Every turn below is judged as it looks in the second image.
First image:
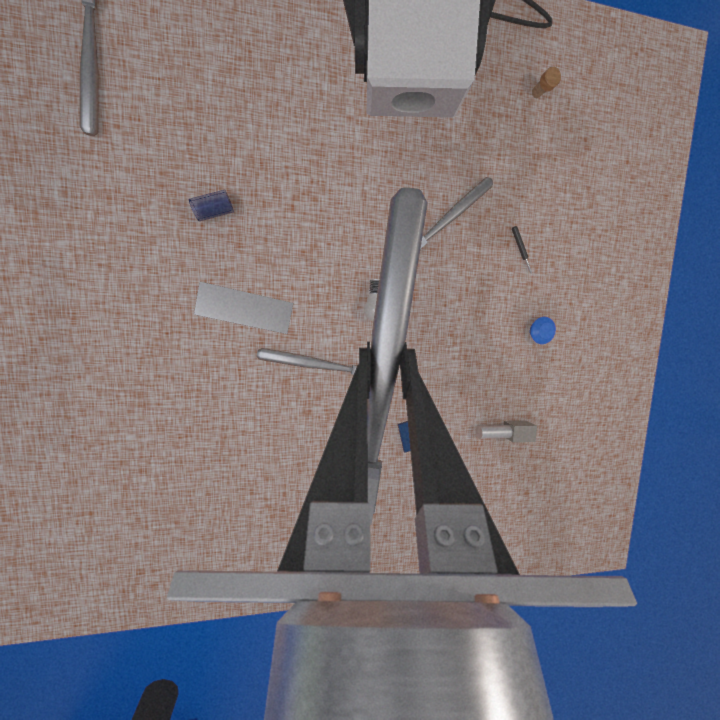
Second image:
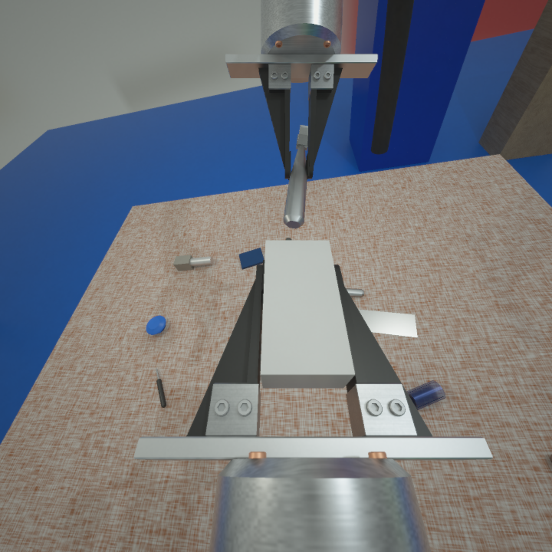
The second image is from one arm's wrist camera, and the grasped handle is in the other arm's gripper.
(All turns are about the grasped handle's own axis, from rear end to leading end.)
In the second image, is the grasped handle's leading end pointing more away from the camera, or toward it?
Toward

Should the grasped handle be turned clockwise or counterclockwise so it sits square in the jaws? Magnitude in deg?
Counterclockwise, 5.6 deg
